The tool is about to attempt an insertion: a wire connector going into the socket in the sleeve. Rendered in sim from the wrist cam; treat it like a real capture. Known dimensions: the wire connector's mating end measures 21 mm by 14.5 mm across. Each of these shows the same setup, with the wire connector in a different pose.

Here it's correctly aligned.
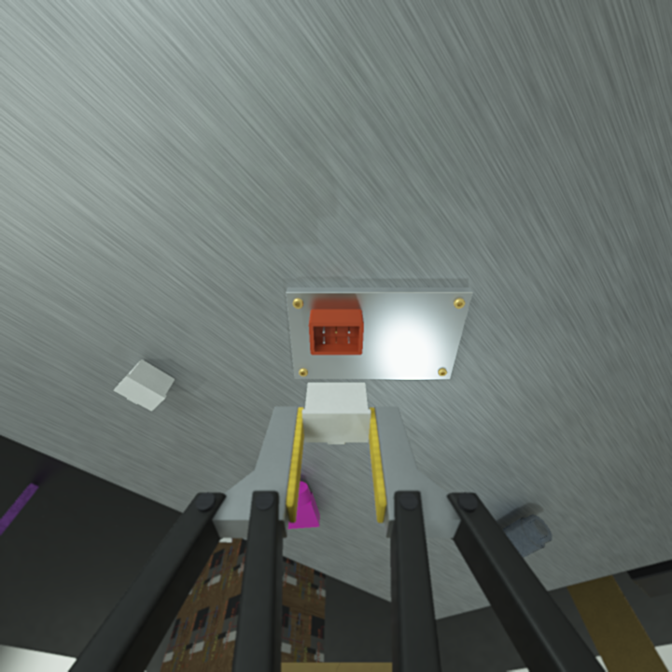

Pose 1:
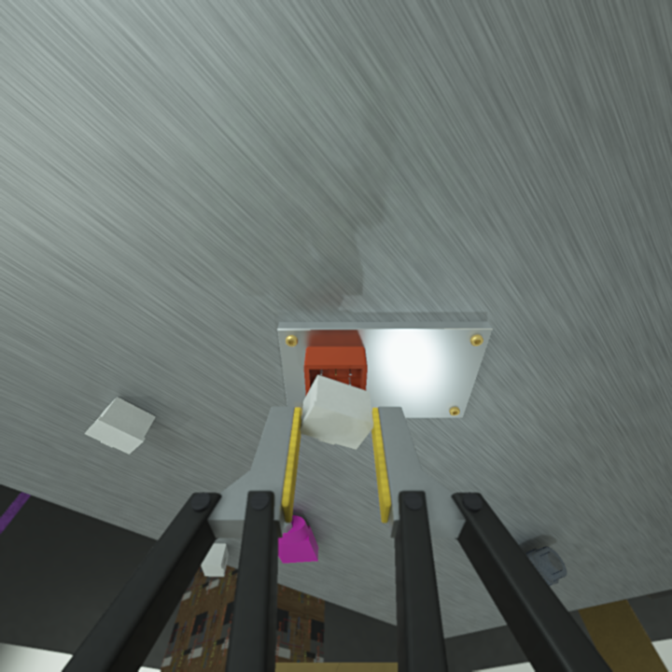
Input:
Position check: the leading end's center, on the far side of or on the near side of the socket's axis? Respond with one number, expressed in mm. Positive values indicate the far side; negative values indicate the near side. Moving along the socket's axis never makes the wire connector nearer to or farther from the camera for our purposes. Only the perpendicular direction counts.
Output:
-3.3
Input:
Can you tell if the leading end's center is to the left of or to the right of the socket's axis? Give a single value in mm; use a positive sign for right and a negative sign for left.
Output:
+0.2
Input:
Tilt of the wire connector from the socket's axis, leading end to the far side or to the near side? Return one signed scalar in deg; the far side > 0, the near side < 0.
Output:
+1
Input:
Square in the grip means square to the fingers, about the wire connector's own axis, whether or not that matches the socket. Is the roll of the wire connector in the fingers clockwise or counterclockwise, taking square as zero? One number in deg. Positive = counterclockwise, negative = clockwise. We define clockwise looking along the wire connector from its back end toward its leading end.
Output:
-24
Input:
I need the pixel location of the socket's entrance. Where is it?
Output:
[335, 382]
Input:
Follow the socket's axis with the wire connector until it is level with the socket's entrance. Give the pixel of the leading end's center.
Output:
[336, 376]

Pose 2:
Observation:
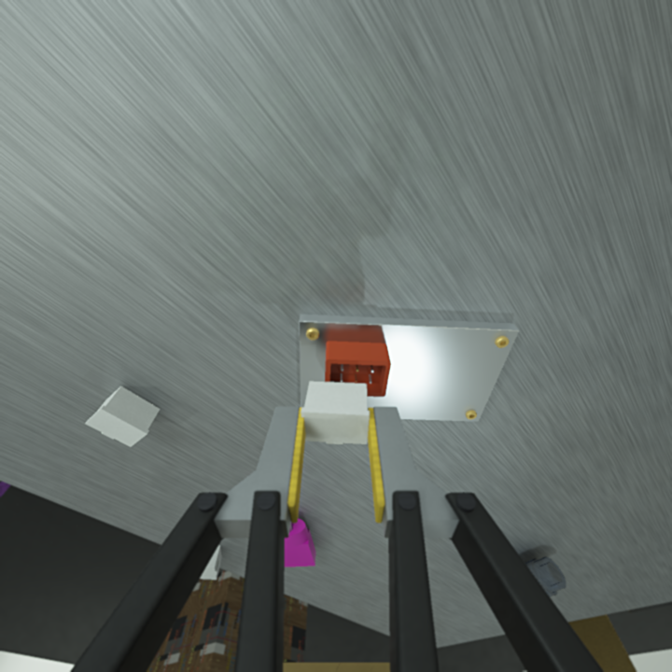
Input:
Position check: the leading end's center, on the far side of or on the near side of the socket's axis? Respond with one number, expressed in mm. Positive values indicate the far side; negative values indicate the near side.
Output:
+0.9
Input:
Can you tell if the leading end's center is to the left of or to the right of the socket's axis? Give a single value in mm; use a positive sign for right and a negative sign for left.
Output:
-7.7
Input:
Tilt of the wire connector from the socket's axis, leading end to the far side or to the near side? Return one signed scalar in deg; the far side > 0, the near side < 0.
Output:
0
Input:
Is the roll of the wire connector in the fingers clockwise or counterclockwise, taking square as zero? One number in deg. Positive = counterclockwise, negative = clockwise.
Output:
0
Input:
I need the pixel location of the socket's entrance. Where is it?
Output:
[356, 379]
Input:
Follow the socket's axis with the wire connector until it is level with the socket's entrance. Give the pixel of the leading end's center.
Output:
[337, 381]

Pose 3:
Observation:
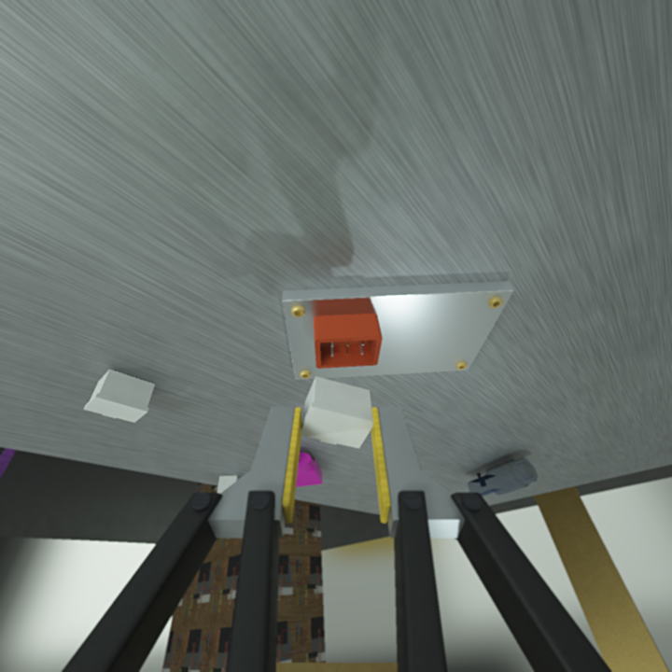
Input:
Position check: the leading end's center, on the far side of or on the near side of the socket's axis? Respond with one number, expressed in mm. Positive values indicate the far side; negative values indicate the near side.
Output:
+6.6
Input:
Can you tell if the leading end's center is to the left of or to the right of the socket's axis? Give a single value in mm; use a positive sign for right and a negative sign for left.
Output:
-6.0
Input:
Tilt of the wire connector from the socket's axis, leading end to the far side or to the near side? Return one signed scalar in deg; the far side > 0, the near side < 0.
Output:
+16
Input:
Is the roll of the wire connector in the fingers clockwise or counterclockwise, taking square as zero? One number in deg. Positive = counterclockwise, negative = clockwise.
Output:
-19
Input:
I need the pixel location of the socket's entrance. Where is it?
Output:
[347, 353]
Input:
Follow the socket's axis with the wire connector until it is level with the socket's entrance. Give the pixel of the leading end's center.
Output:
[333, 364]

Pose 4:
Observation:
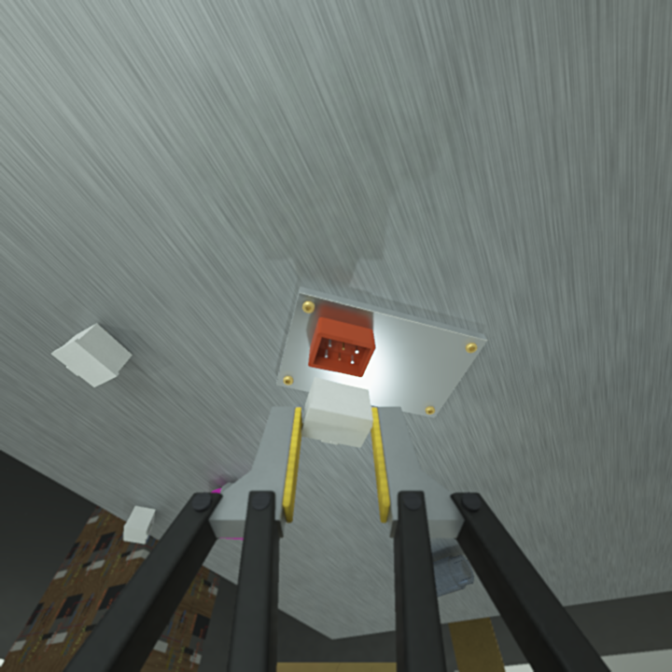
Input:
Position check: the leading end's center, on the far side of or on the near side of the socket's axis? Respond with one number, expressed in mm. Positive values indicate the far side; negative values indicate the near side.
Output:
+2.7
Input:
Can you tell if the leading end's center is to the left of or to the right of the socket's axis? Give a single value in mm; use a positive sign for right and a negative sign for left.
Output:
-2.2
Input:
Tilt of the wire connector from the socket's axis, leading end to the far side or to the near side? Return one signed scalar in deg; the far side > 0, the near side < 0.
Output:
0
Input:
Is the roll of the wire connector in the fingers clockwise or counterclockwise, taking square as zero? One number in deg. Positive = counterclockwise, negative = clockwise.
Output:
-17
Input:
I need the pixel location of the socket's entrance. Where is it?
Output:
[341, 356]
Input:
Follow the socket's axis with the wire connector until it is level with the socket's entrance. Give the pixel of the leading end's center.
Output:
[336, 361]

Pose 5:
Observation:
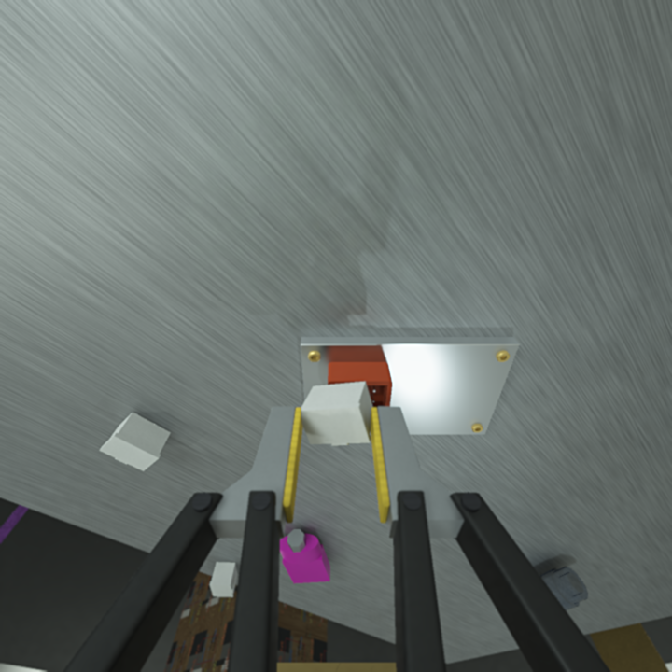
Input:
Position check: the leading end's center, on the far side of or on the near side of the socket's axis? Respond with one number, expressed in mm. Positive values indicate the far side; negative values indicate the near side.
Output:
-5.8
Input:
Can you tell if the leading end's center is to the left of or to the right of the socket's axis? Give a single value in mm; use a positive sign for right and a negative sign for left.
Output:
-6.1
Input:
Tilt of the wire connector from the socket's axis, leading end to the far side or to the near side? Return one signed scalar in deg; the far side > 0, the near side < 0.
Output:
+7
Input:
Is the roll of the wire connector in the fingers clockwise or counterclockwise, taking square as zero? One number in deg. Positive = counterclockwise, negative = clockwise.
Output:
+17
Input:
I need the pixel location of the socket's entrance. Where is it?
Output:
[359, 399]
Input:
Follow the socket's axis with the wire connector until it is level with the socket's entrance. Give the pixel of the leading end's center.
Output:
[343, 389]

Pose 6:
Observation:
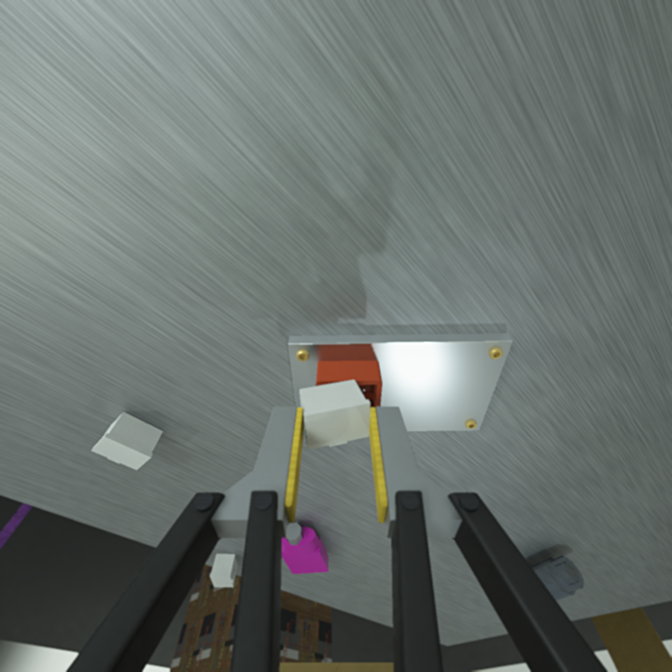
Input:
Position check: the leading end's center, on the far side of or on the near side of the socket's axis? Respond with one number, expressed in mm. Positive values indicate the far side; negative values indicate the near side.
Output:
-3.7
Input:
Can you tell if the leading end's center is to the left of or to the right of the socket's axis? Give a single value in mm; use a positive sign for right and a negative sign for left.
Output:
-8.3
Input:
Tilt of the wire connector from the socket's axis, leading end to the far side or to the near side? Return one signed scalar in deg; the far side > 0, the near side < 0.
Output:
+9
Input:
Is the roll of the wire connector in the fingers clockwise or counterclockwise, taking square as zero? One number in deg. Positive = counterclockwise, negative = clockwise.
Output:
+1
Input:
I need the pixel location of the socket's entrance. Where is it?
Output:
[349, 398]
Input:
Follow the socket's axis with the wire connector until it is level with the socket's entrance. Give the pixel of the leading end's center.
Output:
[328, 392]

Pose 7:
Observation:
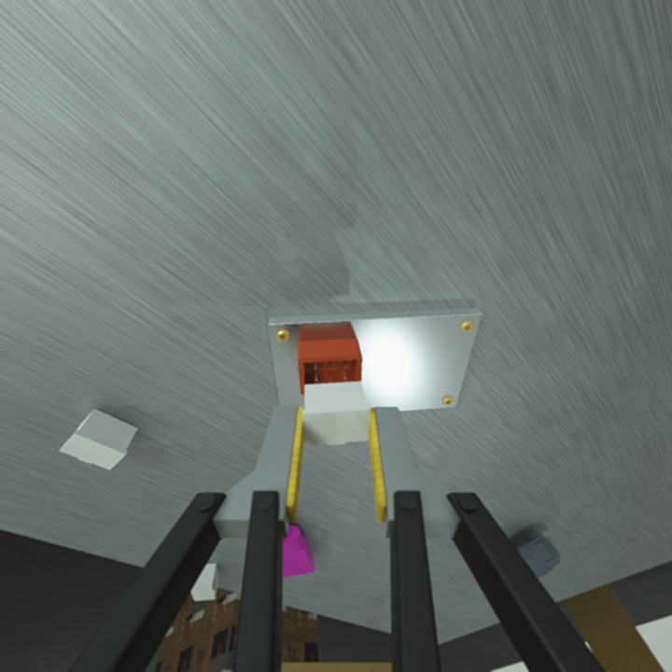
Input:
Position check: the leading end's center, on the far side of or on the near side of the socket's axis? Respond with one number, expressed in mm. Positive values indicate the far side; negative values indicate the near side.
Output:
+1.9
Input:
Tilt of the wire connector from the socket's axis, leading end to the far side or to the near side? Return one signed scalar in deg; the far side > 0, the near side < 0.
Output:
+3
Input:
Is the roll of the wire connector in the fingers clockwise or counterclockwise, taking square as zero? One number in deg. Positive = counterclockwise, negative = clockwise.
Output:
0
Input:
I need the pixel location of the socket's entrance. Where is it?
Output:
[330, 375]
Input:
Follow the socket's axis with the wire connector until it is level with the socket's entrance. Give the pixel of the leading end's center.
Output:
[331, 379]
